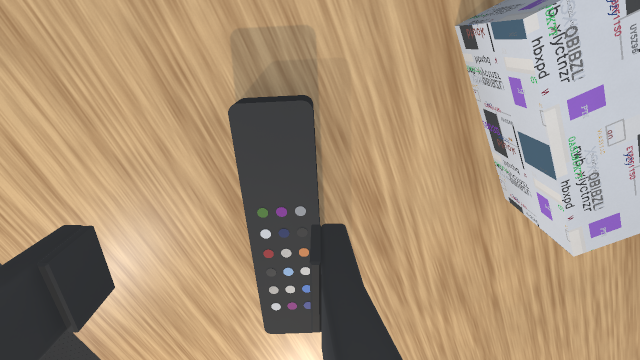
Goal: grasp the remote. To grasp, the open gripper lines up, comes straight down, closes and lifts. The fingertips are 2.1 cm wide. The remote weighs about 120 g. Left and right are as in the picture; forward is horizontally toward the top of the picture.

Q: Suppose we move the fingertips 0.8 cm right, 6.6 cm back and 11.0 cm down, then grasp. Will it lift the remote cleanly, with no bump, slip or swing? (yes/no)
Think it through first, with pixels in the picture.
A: Open fingertips: [245, 232] and [327, 232]
Their height above the table: 1.2 cm
Way in: clear.
The fingers overlap it by 0.8 cm from their tips.
Width at the pads: 4.7 cm
Once gripped, the pads press on it head-on.
Weight: about 120 g
Center of mass: [285, 230], 0.1 cm horizontally from the middle of where it's gripped
The pads can hold that.
Answer: yes
